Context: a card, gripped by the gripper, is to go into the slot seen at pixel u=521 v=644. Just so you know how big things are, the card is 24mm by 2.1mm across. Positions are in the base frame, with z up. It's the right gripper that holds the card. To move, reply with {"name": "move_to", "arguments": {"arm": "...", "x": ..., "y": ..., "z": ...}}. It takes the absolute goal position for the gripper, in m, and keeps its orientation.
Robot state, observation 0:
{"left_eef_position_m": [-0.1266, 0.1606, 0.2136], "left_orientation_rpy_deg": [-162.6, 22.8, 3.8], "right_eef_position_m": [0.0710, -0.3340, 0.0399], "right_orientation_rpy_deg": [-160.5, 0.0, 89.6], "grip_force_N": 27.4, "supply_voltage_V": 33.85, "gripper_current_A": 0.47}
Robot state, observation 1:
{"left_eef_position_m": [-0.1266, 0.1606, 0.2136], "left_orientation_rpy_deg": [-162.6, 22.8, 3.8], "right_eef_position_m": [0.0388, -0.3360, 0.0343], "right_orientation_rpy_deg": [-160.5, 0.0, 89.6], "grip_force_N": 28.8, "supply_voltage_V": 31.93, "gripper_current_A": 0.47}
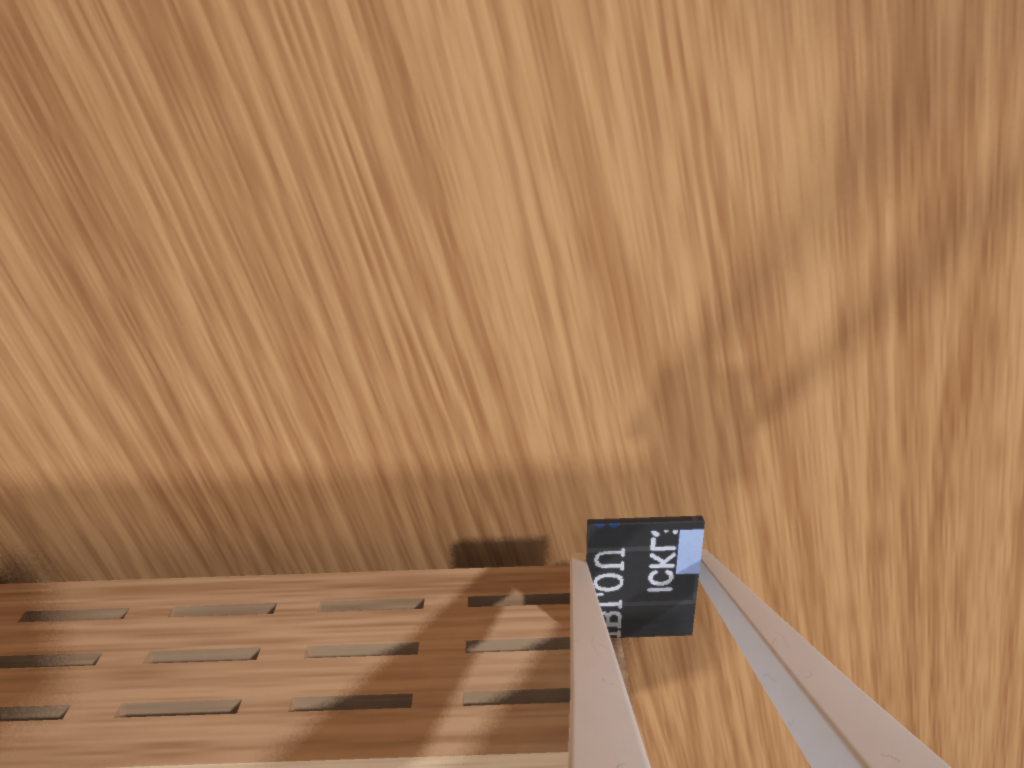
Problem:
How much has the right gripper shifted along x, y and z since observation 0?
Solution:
[-0.0322, -0.0020, -0.0056]

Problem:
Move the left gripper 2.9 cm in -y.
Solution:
{"name": "move_to", "arguments": {"arm": "left", "x": -0.1266, "y": 0.1316, "z": 0.2136}}

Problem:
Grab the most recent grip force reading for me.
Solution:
28.8 N
